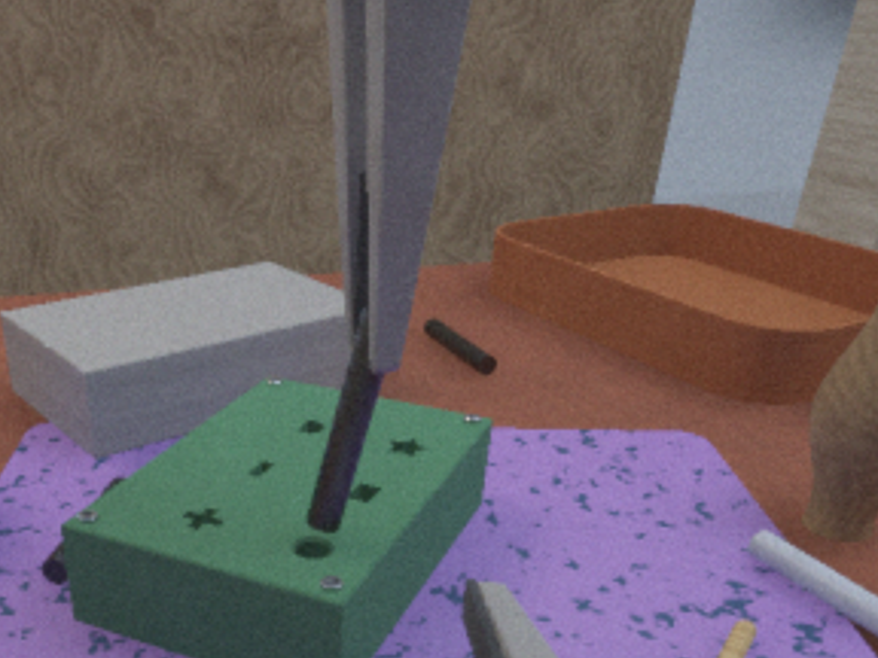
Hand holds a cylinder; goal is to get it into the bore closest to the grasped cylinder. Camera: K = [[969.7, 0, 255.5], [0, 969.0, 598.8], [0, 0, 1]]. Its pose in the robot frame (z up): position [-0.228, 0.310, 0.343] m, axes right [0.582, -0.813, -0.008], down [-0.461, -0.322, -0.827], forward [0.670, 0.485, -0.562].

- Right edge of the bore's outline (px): (331, 548)

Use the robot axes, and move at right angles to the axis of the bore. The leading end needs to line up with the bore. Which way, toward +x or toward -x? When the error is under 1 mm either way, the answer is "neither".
-x
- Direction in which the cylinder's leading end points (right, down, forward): [-0.21, 0.84, 0.50]
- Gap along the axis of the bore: 4.8 mm

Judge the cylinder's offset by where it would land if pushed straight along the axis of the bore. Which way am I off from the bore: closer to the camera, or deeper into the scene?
Deeper into the scene.

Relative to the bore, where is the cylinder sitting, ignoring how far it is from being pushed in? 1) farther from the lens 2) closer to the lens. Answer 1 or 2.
1
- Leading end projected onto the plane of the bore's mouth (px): (322, 540)
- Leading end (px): (322, 524)

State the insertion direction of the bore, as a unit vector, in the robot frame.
[0.00, 0.00, -1.00]

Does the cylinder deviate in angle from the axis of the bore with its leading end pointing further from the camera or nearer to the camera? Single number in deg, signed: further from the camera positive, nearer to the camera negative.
-5
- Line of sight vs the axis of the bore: 59°
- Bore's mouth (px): (312, 547)
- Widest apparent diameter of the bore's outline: 36 px
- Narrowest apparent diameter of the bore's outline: 19 px
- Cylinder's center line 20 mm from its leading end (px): (342, 454)

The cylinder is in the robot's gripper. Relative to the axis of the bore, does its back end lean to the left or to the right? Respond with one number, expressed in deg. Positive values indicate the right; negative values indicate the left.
+13

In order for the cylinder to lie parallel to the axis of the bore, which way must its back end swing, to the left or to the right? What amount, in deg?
Left, 13°

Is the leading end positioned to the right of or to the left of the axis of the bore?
Right

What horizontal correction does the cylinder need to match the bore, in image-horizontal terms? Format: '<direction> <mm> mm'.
left 2.3 mm

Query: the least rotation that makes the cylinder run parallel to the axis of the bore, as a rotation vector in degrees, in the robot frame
[-8, -10, 0]
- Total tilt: 13°
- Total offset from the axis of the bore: 4.4 mm
